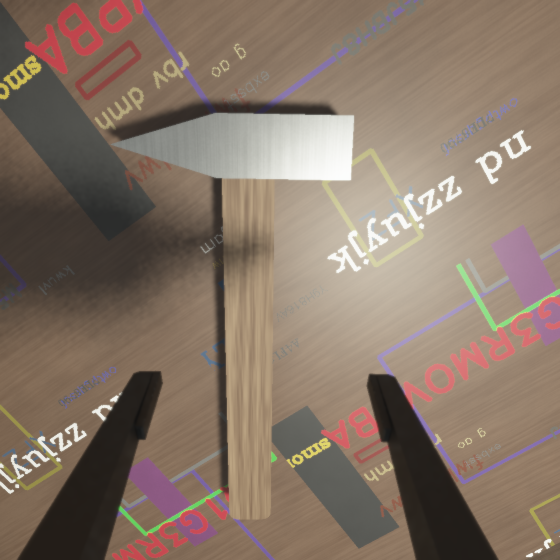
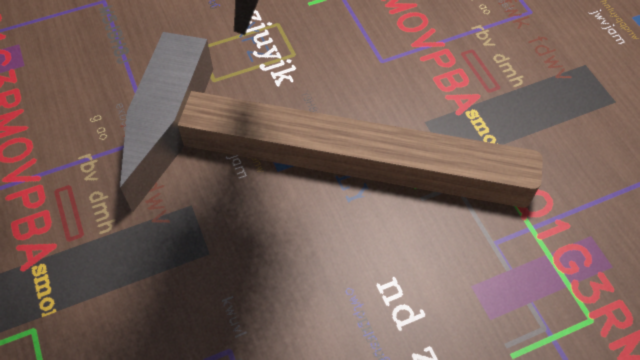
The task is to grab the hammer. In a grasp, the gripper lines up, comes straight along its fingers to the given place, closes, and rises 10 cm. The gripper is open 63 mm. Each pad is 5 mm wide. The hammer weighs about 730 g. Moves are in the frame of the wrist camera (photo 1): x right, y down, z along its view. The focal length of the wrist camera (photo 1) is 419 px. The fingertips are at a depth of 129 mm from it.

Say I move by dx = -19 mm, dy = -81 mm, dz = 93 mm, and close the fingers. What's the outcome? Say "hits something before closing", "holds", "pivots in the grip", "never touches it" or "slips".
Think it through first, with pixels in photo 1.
Open fingertips: (175, 182) and (294, 185)
Their height above the table: 17 mm
Way in: clear.
The fingers overlap it by 7 mm from their tips.
Width at the pads: 26 mm
Once gripped, the pads press on it head-on.
Weight: about 730 g
Center of mass: (255, 174)
The pads can hold that.
Answer: holds

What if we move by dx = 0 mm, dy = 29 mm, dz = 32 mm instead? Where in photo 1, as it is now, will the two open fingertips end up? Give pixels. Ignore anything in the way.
(185, 432) and (350, 434)

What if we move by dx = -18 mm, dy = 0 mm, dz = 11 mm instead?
(115, 368) and (305, 371)

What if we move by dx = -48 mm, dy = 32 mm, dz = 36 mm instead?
(65, 437) and (227, 438)

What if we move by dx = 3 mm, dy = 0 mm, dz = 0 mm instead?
(172, 376) and (377, 379)
